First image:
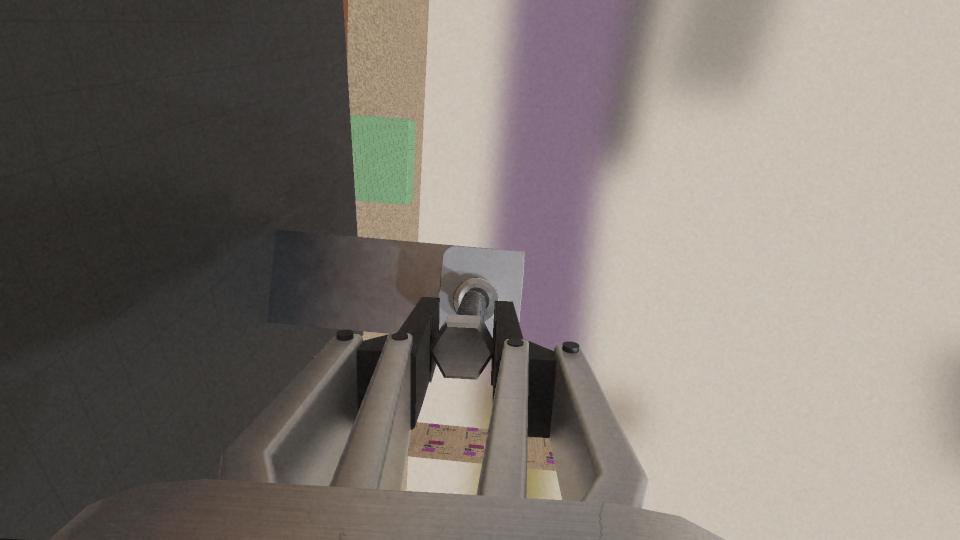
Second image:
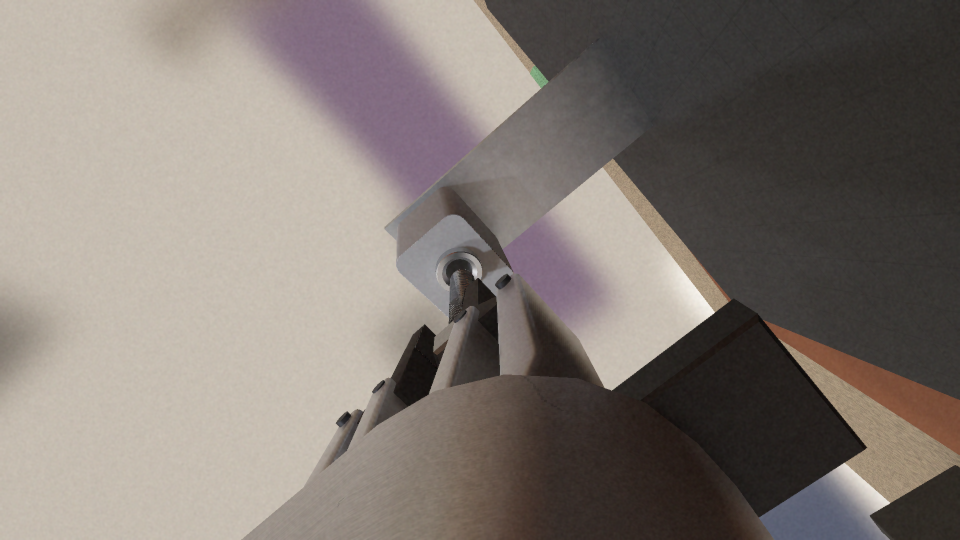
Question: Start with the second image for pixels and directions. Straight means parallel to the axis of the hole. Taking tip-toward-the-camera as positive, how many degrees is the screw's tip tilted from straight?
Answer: -8 degrees
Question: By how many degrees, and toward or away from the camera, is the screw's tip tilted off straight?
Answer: 8 degrees, away from the camera.
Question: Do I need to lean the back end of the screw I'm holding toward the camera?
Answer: No.
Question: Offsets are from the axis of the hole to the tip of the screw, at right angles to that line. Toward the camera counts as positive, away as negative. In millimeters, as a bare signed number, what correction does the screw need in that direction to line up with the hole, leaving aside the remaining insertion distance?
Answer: -0.8
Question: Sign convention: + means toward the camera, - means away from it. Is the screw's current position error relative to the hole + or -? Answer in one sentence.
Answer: The error is +.
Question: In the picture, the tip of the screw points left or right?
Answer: right
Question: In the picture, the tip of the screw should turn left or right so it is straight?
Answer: left
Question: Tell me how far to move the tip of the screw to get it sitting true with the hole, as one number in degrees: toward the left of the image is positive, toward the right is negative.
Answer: 4°
